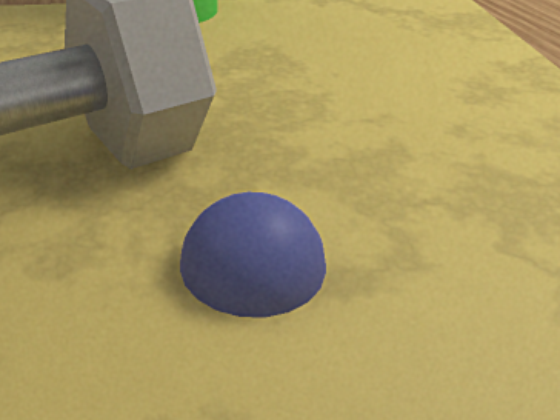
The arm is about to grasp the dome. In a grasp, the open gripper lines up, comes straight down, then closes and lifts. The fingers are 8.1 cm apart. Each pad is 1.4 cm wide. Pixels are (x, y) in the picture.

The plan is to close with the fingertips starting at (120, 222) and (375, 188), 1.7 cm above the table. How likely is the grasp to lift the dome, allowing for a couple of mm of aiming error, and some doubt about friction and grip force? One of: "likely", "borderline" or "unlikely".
unlikely
